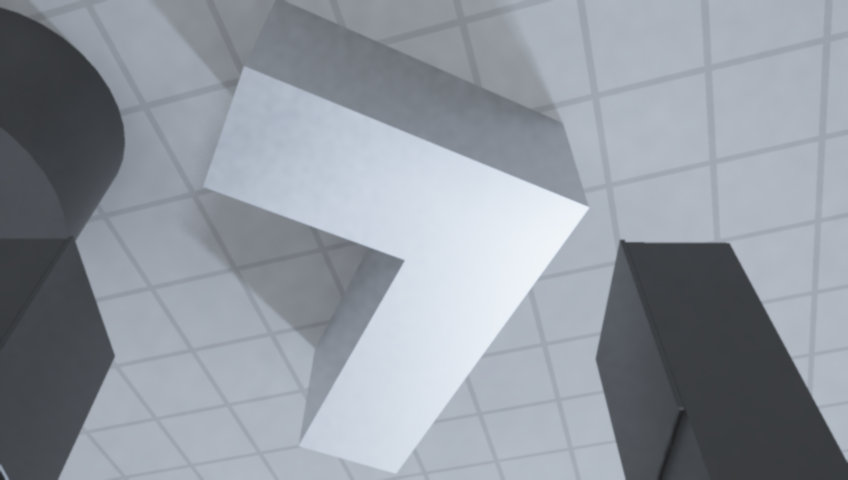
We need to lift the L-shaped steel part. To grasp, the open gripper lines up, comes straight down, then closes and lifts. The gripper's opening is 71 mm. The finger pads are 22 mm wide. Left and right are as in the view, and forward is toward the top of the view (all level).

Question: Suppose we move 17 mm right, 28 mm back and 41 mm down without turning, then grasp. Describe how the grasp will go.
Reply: It's held firmly, and lifts cleanly.

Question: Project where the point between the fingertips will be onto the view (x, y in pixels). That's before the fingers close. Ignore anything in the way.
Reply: [458, 268]

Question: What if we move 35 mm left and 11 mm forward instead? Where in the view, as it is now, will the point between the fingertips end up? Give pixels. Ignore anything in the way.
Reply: [75, 235]

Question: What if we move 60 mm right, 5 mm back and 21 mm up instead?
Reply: [838, 446]
